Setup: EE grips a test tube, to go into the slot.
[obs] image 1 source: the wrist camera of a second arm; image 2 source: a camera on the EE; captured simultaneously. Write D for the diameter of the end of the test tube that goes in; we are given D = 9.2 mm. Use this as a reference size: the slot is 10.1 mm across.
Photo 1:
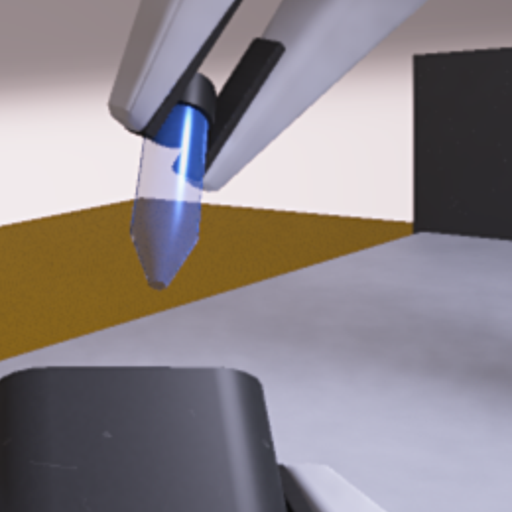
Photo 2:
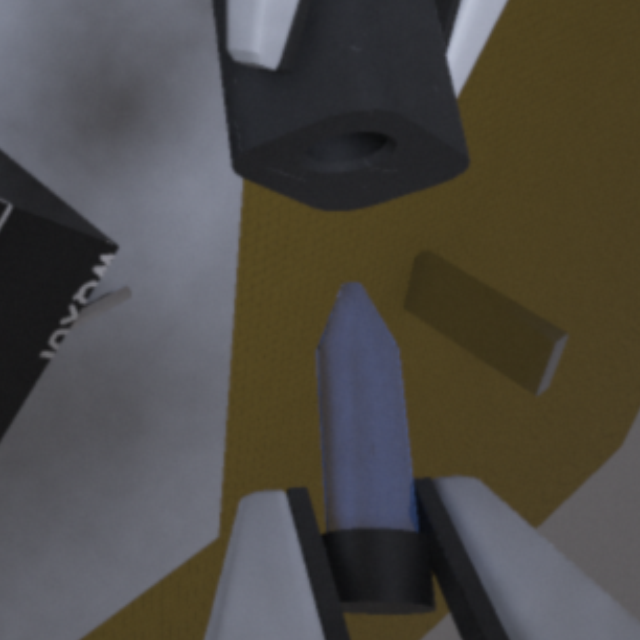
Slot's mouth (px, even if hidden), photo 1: x=161, y=402
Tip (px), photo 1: x=157, y=285
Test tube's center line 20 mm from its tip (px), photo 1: x=171, y=169
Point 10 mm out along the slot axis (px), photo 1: x=152, y=328
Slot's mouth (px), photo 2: x=347, y=153
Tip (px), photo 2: x=351, y=286
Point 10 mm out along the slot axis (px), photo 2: x=360, y=227
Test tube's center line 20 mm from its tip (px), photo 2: x=365, y=453
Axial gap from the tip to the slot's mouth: 17.3 mm
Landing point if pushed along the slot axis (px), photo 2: x=330, y=154
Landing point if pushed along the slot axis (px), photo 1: x=172, y=407
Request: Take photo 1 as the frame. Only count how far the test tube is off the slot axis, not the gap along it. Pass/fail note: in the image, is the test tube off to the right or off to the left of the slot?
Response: Off to the right
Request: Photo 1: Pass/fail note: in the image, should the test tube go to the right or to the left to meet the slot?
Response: To the left
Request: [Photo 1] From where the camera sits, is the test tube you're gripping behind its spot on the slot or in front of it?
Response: Behind
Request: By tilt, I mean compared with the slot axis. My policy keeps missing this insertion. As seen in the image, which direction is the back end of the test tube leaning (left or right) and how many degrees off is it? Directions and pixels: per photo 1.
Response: Right, 11 degrees
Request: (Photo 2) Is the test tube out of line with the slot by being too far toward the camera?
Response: Yes
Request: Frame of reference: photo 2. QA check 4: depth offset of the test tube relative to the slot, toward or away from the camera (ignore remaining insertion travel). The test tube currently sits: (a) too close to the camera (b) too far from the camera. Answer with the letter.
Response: a
